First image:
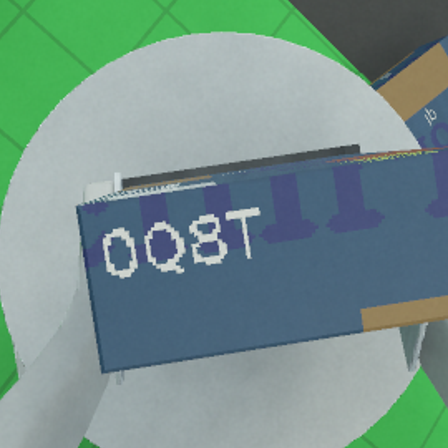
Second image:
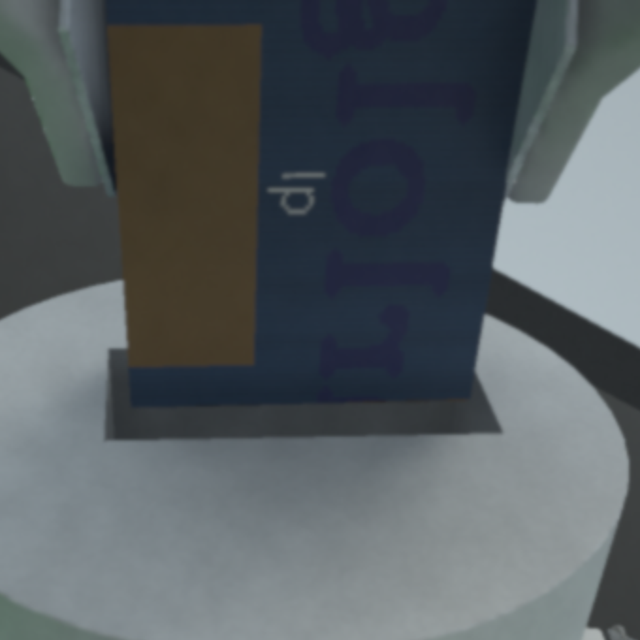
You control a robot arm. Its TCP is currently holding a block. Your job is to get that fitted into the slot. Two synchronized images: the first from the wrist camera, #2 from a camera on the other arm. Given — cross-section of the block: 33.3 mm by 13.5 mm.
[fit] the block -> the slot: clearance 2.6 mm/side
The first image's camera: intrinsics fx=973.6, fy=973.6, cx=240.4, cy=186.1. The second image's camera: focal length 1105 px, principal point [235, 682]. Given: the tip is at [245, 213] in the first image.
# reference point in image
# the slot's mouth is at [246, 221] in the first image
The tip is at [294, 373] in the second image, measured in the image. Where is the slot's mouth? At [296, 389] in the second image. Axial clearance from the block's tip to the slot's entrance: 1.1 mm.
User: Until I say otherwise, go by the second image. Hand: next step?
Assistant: It's lined up and straight, so guide it straight in.

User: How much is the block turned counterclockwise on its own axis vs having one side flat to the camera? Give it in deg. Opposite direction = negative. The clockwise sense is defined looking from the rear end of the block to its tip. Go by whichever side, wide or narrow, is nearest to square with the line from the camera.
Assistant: 7.1

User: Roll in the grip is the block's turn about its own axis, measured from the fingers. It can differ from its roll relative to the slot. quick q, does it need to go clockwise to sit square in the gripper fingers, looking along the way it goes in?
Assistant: yes

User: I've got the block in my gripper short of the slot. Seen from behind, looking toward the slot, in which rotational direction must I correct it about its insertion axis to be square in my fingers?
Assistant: Clockwise
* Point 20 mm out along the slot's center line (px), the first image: [255, 230]
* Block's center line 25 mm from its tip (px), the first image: [255, 223]
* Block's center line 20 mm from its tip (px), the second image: [304, 168]
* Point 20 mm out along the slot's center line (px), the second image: [308, 186]
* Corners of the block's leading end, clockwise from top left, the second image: [131, 345], [442, 339], [469, 402], [130, 409]
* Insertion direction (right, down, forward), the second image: [-0.02, 0.73, 0.69]
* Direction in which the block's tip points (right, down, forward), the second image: [-0.01, 0.73, 0.68]
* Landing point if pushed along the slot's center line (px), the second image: [294, 382]
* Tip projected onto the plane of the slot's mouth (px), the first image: [244, 213]

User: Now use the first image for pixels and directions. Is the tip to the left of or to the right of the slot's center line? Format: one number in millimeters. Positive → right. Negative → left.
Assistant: -0.3
